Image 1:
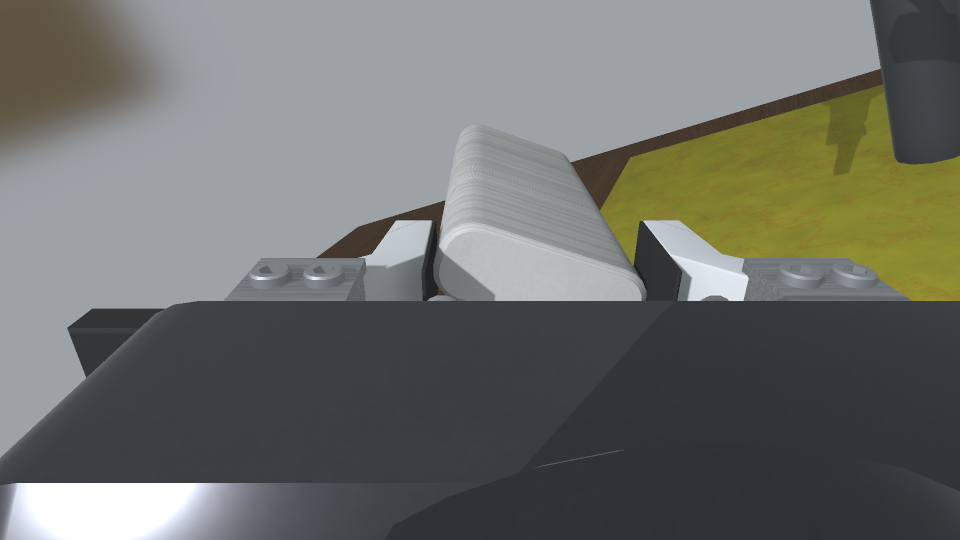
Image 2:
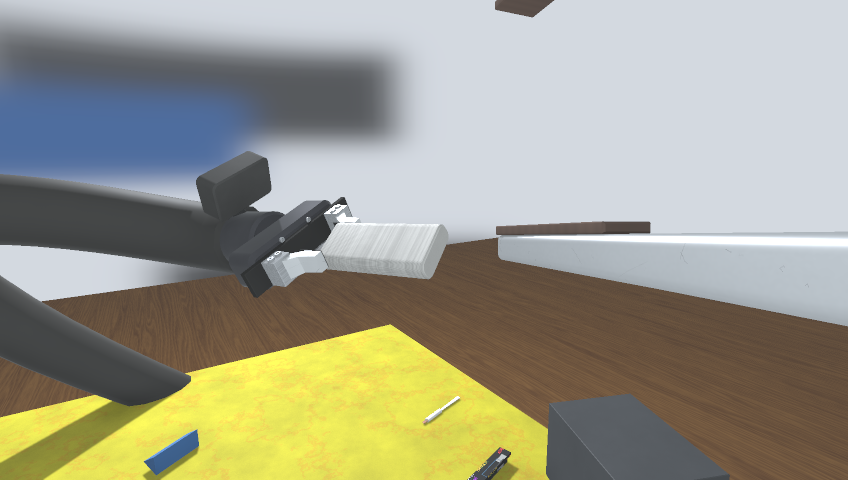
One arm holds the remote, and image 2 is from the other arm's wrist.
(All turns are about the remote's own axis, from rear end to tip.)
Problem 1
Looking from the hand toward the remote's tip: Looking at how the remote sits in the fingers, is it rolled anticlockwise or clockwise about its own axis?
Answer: clockwise
